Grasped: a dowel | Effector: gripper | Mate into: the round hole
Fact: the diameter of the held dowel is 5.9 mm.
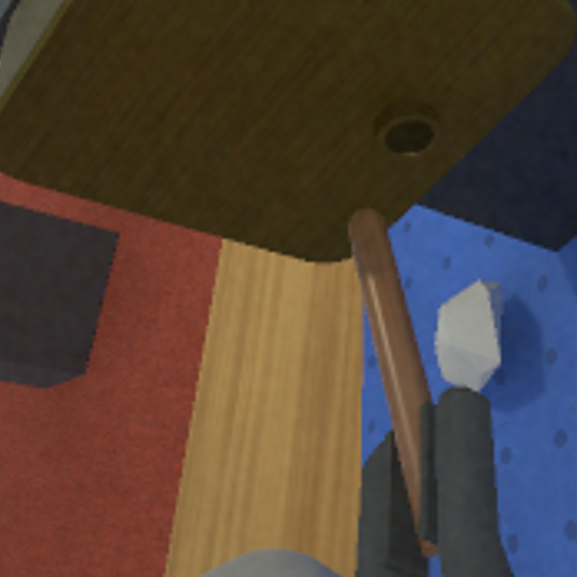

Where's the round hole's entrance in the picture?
(409, 138)
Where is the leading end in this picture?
(363, 211)
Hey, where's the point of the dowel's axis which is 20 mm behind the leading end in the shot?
(392, 331)
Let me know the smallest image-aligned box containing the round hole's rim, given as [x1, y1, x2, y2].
[385, 121, 434, 155]
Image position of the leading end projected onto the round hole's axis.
(418, 177)
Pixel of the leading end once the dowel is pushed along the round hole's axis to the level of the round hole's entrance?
(357, 172)
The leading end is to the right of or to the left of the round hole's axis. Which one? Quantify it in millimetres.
9.3 mm left
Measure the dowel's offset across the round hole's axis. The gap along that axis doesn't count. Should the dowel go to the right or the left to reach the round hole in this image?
The right
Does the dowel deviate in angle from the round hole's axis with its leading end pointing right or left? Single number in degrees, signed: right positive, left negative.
-4
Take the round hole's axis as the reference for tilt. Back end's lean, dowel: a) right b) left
a
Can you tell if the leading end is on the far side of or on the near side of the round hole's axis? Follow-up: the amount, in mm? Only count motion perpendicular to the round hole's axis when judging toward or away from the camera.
5.6 mm to the far side
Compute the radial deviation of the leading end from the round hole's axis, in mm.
10.8
